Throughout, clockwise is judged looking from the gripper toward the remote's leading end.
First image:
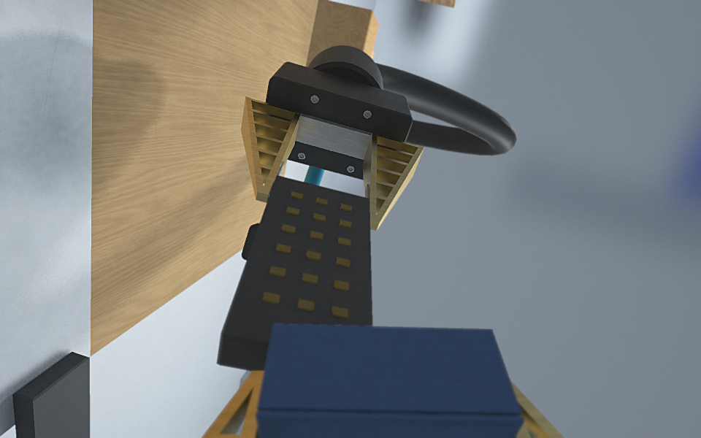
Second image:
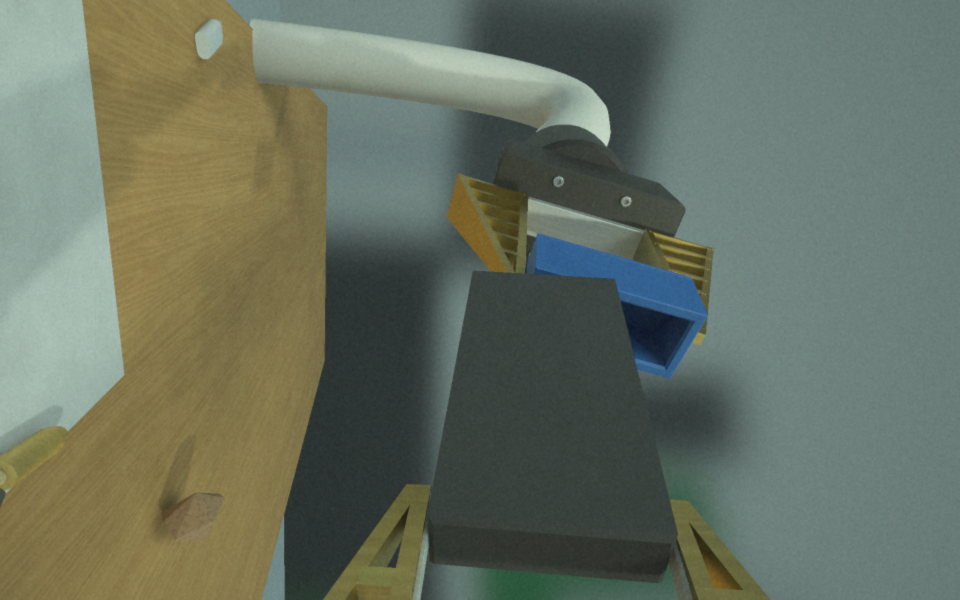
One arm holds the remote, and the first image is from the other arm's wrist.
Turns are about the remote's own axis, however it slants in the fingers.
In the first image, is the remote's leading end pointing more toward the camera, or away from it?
Toward

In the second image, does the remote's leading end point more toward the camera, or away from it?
Away
